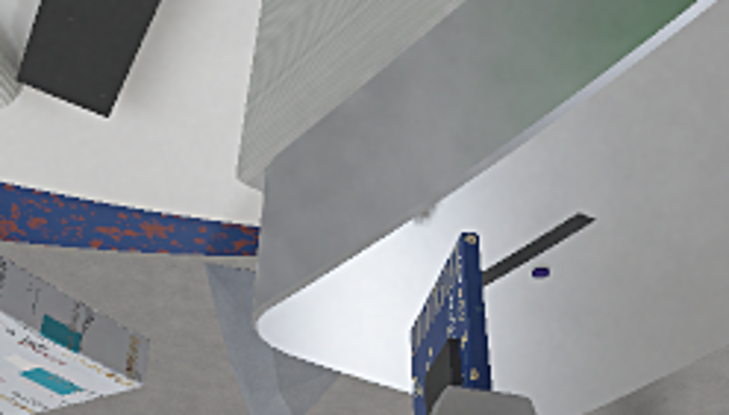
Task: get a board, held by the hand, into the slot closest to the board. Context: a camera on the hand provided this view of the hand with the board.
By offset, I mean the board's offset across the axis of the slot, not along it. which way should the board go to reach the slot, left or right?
right
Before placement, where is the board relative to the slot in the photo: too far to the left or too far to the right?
It's too far to the left.
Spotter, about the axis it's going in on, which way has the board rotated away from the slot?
Counterclockwise
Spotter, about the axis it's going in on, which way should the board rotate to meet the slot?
Clockwise
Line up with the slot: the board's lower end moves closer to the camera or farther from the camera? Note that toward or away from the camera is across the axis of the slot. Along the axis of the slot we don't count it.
Farther
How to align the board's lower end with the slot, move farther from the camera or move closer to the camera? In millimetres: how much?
7.6 mm farther
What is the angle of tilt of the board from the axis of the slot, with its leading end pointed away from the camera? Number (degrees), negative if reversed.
-0.8
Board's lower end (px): (441, 285)
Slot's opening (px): (513, 261)
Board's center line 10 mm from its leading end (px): (446, 371)
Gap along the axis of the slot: 6.8 mm
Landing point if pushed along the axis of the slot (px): (438, 230)
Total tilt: 0.8 deg
